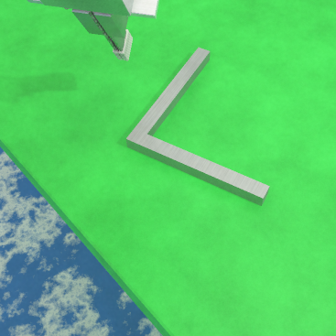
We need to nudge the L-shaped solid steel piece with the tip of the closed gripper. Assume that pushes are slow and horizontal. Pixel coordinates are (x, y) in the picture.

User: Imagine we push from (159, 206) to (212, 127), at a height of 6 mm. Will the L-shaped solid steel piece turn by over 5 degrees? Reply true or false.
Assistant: true

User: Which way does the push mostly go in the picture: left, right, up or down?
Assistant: up
